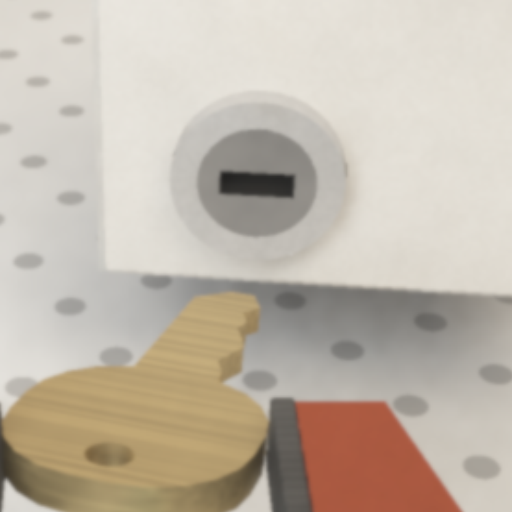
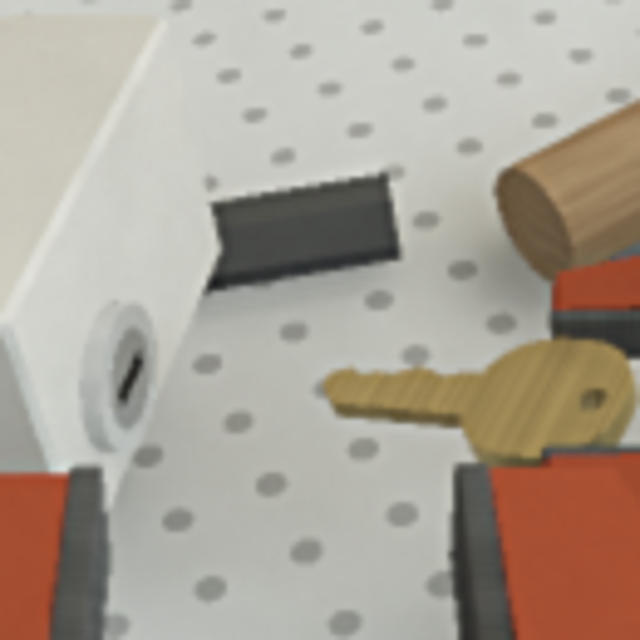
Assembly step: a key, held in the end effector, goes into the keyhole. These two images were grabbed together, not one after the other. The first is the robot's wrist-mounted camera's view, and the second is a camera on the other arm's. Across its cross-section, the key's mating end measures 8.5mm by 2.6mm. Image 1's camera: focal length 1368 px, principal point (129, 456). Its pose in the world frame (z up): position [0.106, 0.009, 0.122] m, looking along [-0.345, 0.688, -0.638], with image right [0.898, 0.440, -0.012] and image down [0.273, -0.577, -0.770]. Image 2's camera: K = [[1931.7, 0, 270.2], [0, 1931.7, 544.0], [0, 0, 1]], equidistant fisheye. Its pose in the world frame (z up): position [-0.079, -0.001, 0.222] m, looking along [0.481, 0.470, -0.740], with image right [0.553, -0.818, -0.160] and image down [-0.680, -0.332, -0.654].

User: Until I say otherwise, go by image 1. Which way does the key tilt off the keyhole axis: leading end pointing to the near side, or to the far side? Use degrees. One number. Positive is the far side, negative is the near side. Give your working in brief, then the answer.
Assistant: Leading end at (241, 305)
30 mm back along its center line: (147, 425)
If it were straight, that would be at (217, 495)
The difference has a component of 50.1 px to the near side
At about 8.88 px/mm, that's 50.1 / 8.88 = 5.6 mm
Its tail end leans asin(5.6 / 30) = 11° that way, so its leading end points to the far side
Answer: 11
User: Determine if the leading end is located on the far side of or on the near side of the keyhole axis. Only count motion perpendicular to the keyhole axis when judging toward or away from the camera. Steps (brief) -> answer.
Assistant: Image 1: leading end at (241, 305), keyhole at (256, 184)
Image 2: leading end at (328, 385), keyhole at (130, 378)
Let g be the gap along the axis, d the offset away from image 1's camera, and s the offset to the right in image 1
s ≈ 0.0 mm
In image 1 it looks 12.4 mm out along the axis: 0.48 g + 0.88 d = 12.4
In image 2 it looks 26.4 mm out along the axis: 0.93 g + 0.25 d + 0.27 s = 26.4
Solving: g = 28.8 mm, d = -1.6 mm
Answer: Near side
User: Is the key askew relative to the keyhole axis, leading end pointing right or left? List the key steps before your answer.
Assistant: Leading end at (241, 305)
30 mm back along its center line: (147, 425)
If it were straight, that would be at (217, 495)
The difference has a component of 77.4 px left
At about 11.61 px/mm, that's 77.4 / 11.61 = 6.7 mm
Its tail end leans asin(6.7 / 30) = 13° that way, so its leading end points right
Answer: Right
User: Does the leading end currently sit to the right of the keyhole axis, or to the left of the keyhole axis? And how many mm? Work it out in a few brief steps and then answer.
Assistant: Leading end at (241, 305), keyhole at (256, 184)
Gap along the axis ≈ 28.8 mm
Pushed straight in, it lands at (258, 173)
Its miss has a component of 0.3 px right
Scale that way ≈ 8.35 px/mm
Offset = 0.3 / 8.35 = 0.0 mm
Answer: 0.0 mm
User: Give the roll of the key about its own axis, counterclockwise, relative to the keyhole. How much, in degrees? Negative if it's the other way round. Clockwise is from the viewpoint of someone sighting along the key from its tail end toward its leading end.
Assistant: 0
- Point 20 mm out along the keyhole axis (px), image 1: (245, 272)
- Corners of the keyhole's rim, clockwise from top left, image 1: (219, 170), (295, 174), (293, 198), (218, 194)
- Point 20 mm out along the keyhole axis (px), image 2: (267, 389)
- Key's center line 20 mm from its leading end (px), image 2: (459, 397)
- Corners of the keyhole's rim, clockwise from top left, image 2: (138, 348), (142, 364), (122, 409), (117, 393)
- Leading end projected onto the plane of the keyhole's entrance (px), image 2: (128, 370)
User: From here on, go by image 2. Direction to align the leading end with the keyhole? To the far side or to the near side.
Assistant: Far side
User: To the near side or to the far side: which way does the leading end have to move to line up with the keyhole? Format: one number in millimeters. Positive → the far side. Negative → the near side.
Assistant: 1.0
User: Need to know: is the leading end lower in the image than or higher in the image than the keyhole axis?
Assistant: Higher
